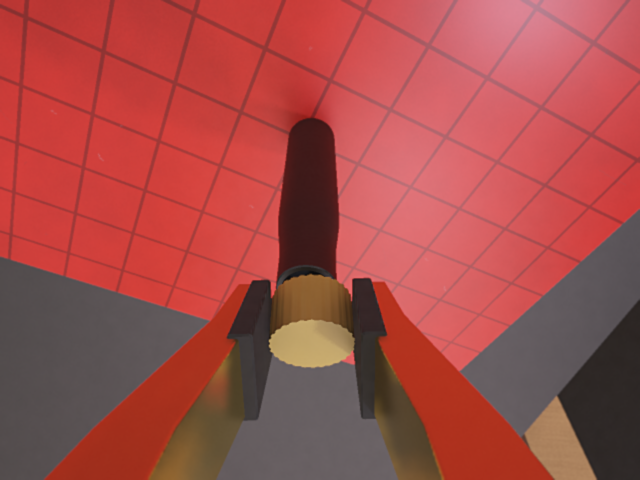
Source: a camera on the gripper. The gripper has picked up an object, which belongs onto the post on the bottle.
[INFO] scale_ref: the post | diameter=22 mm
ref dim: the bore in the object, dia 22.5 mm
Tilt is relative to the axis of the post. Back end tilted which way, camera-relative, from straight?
Away from the camera.
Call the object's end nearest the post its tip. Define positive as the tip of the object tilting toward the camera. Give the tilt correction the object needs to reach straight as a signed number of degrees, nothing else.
-7
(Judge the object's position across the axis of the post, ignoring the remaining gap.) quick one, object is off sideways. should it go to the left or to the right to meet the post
to the left
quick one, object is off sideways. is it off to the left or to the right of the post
to the right
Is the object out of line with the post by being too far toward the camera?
Yes
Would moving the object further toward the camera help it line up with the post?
No
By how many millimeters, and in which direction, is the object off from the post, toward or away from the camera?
5 mm toward the camera
